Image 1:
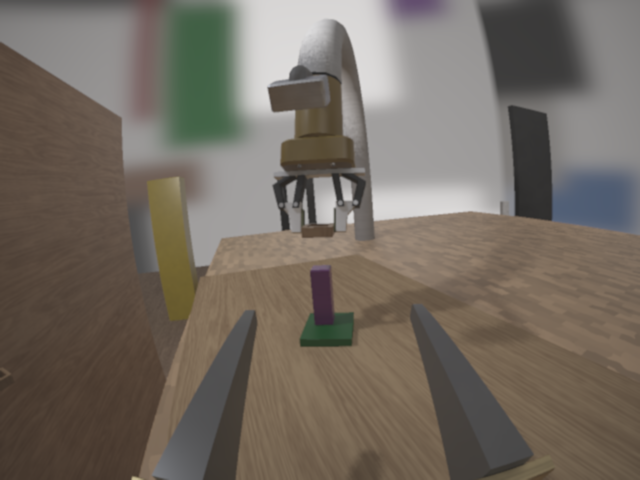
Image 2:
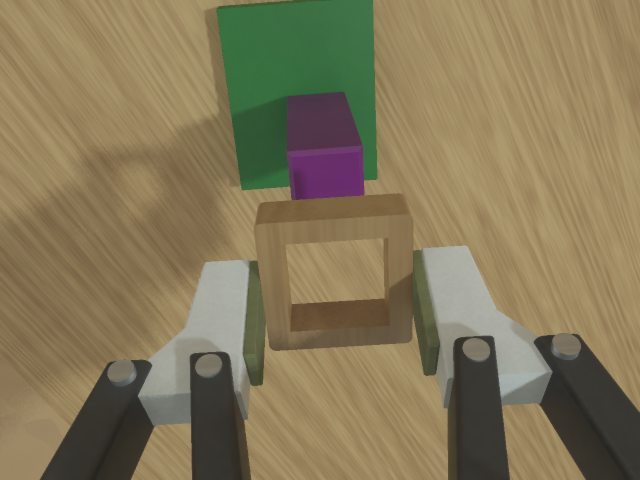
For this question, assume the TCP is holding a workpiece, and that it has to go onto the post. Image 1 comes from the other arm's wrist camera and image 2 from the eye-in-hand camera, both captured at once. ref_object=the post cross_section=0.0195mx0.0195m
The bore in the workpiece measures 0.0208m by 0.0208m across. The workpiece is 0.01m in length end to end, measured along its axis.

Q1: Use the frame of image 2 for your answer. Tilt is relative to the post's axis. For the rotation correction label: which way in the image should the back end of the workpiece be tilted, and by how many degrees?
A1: Right, 2.1°
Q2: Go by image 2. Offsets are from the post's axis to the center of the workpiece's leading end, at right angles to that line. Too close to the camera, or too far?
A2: Too far.
